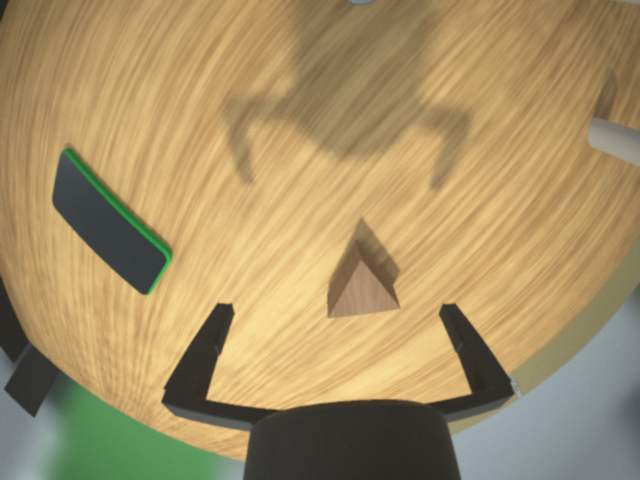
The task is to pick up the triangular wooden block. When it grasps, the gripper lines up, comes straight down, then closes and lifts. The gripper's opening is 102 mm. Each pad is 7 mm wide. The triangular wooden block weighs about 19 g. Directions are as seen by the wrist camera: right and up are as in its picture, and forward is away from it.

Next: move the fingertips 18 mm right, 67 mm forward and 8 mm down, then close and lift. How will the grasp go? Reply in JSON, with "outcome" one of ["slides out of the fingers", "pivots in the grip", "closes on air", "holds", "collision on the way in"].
{"outcome": "holds"}
